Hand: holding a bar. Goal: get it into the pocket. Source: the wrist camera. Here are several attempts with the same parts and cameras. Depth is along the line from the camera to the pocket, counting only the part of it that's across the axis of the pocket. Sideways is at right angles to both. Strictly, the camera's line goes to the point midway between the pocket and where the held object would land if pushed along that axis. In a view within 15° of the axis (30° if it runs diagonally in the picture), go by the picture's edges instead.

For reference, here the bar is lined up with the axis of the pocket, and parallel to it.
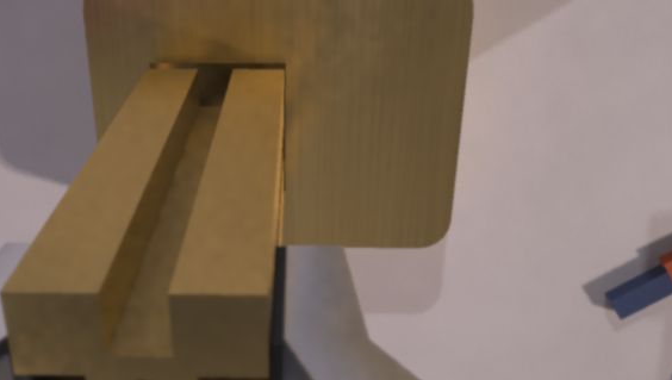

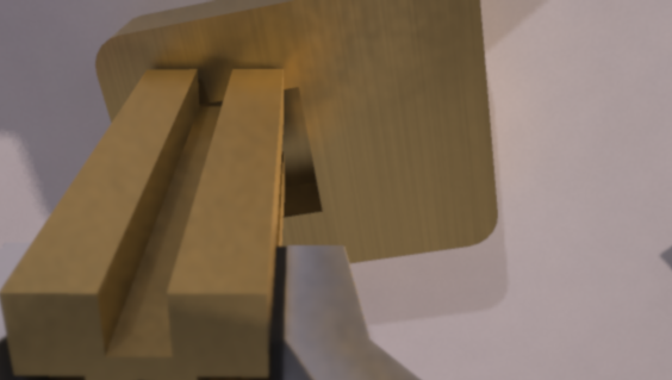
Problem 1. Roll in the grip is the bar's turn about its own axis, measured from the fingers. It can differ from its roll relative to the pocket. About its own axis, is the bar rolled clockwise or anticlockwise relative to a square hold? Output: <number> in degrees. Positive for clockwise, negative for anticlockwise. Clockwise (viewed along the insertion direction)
-1

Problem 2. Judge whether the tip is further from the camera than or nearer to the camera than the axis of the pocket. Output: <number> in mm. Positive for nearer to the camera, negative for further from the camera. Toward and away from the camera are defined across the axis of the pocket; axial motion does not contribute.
4

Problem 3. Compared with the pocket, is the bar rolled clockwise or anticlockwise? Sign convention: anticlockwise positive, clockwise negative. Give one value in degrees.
-11

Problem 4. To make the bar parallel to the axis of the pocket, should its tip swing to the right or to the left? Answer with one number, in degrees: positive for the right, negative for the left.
3
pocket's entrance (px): (246, 162)
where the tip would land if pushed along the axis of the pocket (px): (219, 132)

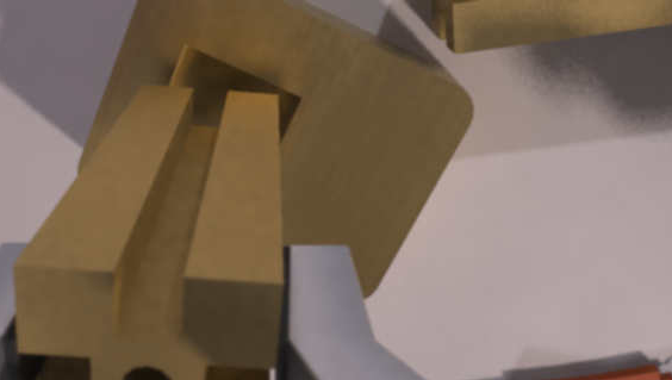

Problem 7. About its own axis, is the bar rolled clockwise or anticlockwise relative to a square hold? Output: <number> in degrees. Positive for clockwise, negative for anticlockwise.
5

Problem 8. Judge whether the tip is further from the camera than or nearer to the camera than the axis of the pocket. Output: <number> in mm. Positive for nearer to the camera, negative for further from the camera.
-2

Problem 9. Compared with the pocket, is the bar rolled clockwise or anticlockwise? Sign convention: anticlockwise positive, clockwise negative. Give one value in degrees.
20

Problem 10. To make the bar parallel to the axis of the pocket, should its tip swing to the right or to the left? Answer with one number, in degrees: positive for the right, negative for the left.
0
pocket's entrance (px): (219, 128)
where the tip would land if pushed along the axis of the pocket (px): (213, 135)

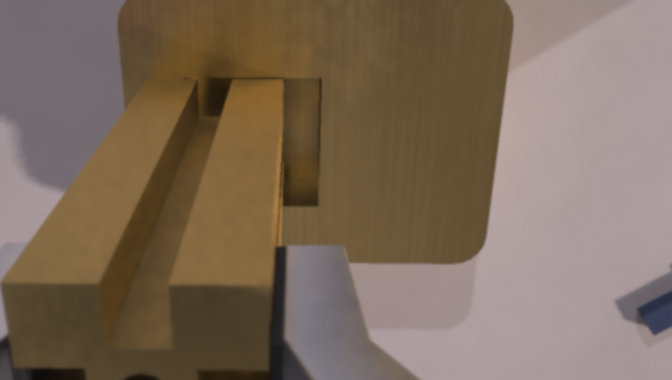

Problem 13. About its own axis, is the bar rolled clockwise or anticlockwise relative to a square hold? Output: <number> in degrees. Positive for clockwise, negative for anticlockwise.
0

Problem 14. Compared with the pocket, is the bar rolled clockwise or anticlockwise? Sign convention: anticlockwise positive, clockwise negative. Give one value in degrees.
0
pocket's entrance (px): (253, 144)
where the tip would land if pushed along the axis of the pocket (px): (217, 144)

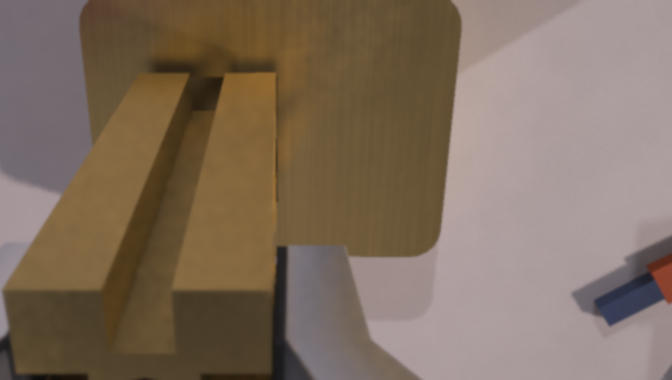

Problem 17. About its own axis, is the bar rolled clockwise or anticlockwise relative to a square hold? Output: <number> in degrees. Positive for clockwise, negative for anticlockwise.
0

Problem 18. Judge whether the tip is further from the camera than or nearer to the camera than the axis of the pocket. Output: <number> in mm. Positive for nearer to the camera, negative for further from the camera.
3

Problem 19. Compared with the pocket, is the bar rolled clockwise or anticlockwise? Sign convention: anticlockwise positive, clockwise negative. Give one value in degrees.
0

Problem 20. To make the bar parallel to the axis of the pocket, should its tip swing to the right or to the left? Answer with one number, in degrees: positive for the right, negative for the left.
1
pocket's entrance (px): (213, 141)
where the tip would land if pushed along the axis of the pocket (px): (212, 130)

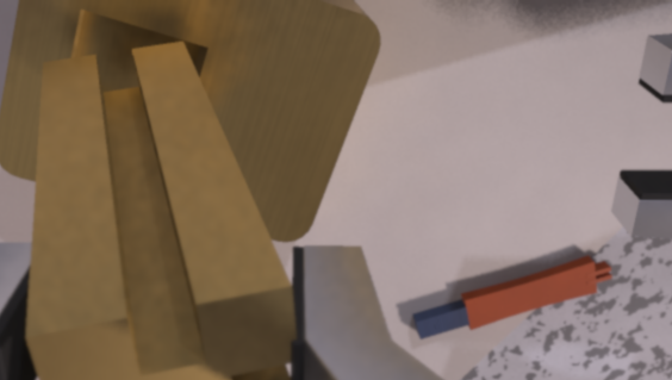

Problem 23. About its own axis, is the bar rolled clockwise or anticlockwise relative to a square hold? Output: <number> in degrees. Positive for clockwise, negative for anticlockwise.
-5

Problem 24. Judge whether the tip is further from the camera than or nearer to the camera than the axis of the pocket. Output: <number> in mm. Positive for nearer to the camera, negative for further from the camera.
0

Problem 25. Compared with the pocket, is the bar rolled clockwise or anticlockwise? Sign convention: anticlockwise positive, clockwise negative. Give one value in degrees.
24

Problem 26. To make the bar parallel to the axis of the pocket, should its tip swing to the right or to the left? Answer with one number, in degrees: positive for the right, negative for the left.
6
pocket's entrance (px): (130, 89)
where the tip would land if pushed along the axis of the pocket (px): (130, 90)

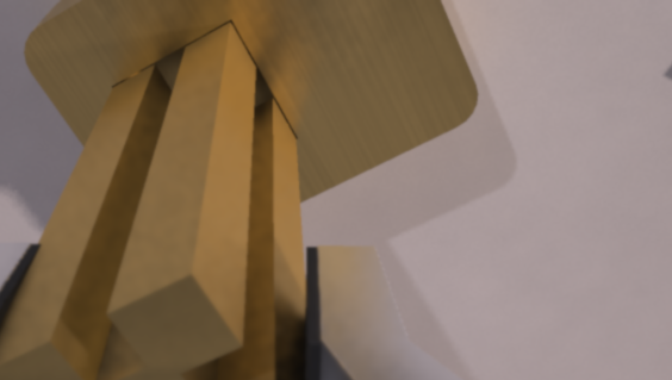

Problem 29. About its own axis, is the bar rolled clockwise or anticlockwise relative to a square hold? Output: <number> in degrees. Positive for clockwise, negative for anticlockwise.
-28

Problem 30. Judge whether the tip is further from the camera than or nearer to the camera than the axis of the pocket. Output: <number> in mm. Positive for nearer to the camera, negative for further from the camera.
0

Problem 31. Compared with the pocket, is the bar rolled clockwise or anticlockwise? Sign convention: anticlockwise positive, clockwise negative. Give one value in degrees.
0

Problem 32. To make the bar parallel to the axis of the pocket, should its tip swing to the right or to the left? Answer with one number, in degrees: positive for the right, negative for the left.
0
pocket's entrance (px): (206, 113)
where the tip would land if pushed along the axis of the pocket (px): (206, 113)

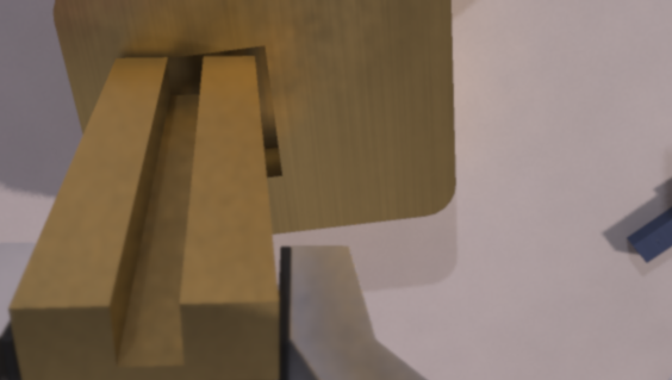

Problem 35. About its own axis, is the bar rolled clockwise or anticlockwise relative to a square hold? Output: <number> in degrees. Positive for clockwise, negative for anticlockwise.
0

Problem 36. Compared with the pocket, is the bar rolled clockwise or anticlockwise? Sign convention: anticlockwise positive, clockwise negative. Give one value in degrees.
-7

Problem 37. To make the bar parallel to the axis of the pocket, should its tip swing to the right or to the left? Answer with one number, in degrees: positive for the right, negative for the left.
3
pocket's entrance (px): (207, 121)
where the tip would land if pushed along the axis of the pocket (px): (190, 121)
